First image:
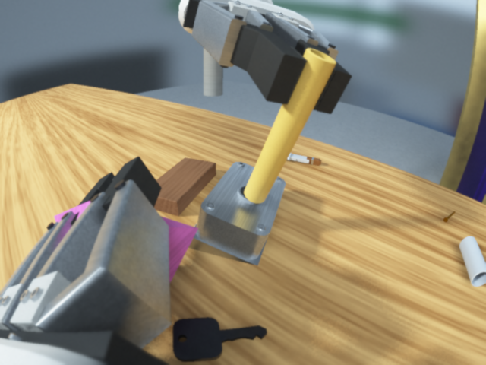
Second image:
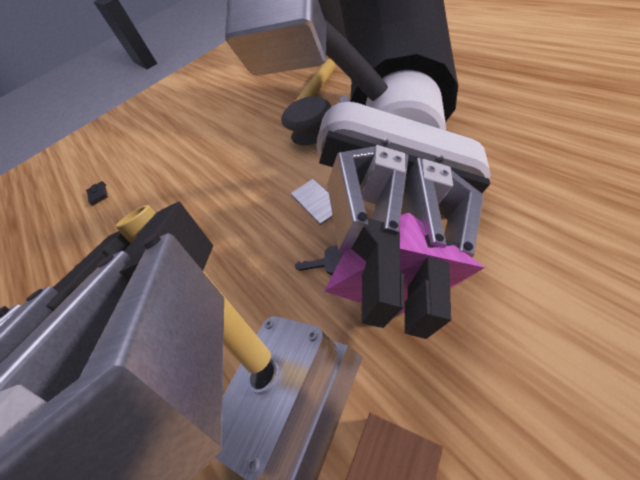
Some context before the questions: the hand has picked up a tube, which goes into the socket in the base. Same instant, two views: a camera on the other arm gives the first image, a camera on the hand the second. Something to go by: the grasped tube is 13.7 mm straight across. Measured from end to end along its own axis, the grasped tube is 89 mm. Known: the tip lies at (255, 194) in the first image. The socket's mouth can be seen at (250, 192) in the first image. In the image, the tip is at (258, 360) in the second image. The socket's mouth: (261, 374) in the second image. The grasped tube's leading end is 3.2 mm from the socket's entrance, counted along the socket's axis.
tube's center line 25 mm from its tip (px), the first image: (269, 164)
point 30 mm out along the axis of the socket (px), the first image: (265, 151)
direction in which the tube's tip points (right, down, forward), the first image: [-0.28, 0.67, 0.69]
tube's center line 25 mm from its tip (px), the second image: (230, 327)
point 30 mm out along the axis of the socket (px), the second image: (222, 347)
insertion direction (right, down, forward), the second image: [0.46, 0.63, 0.63]
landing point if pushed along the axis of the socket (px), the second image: (262, 363)
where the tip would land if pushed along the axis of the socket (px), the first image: (253, 198)
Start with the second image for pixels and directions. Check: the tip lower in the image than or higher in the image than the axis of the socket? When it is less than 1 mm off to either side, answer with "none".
higher
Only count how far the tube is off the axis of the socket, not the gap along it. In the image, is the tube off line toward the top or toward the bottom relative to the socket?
Toward the top
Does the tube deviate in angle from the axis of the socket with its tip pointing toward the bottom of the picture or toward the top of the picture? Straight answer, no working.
down
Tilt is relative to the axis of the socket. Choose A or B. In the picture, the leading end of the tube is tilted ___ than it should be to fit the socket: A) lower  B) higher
A
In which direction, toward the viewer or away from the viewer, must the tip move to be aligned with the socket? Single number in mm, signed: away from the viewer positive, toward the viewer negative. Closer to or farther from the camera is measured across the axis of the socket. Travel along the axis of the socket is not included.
-3.9
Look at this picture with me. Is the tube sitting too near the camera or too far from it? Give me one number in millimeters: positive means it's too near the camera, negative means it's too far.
-3.9 mm
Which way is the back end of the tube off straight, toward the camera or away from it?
Away from the camera, by 7°.
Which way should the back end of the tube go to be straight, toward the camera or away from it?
Toward the camera, by 7°.
